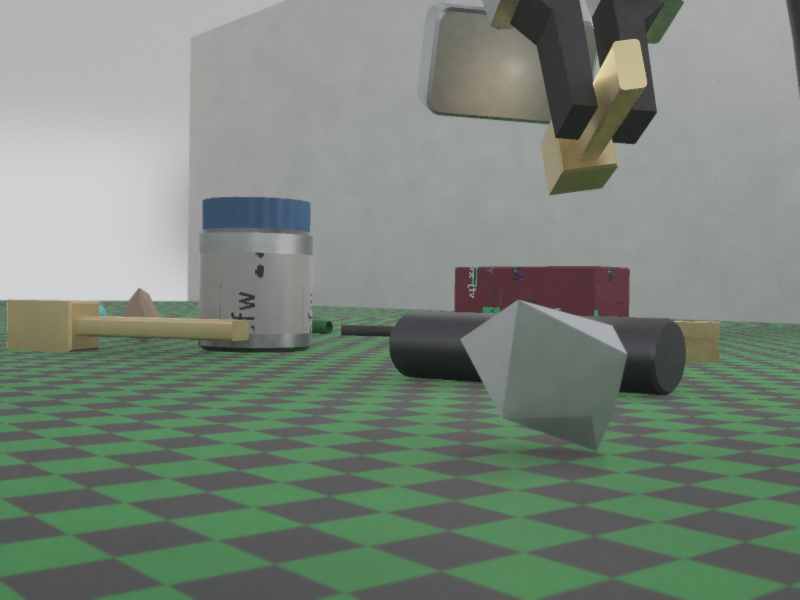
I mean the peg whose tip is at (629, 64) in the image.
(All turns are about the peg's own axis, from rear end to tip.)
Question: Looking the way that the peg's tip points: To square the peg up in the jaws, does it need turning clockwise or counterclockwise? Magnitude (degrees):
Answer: 9° counterclockwise
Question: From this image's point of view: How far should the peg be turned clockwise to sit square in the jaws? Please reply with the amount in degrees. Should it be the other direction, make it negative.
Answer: +9
